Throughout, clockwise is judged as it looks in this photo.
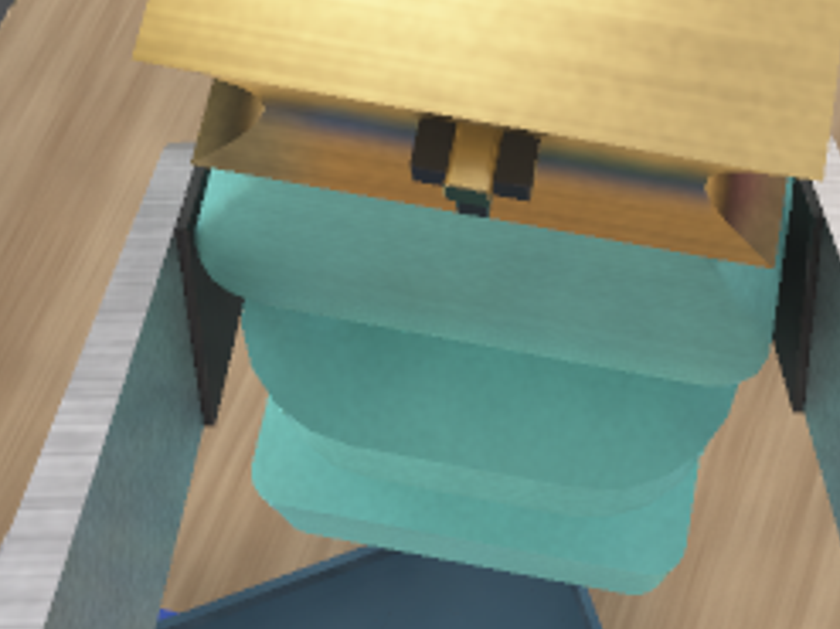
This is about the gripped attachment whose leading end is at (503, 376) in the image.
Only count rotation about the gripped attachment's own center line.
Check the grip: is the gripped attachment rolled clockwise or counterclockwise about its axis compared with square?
Clockwise
